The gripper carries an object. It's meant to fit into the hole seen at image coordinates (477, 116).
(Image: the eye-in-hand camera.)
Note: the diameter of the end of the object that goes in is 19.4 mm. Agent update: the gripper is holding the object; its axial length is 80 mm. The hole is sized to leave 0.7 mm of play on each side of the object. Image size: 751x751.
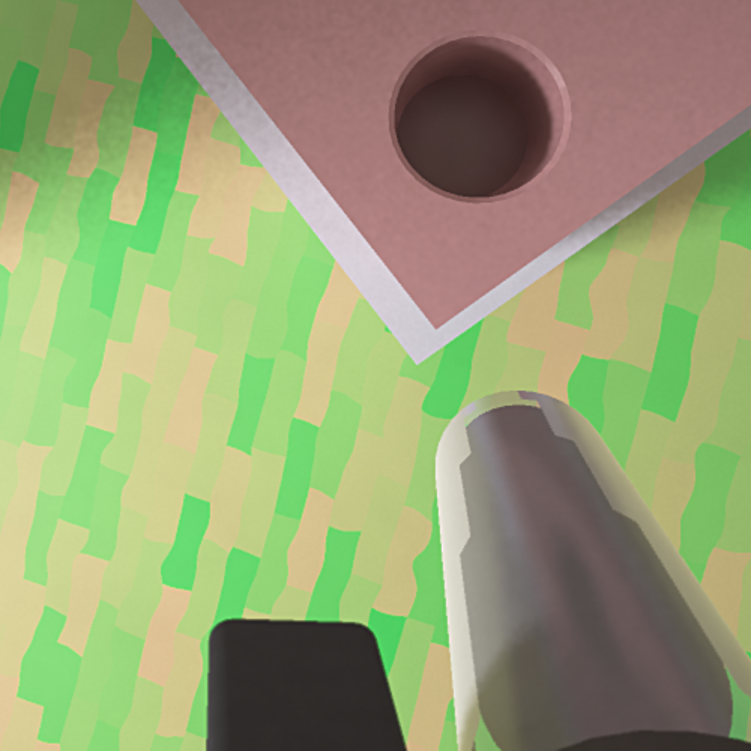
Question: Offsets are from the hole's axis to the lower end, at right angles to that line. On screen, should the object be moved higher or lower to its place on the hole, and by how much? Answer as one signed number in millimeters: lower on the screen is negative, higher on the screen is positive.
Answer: +42.3 mm
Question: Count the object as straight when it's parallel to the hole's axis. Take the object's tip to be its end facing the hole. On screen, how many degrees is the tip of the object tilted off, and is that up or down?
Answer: 3°, up
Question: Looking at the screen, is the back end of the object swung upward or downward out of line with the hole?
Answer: downward
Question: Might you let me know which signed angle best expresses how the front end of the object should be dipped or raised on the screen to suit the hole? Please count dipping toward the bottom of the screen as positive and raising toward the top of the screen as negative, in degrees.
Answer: +3°
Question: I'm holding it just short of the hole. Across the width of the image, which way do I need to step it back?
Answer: To the left.
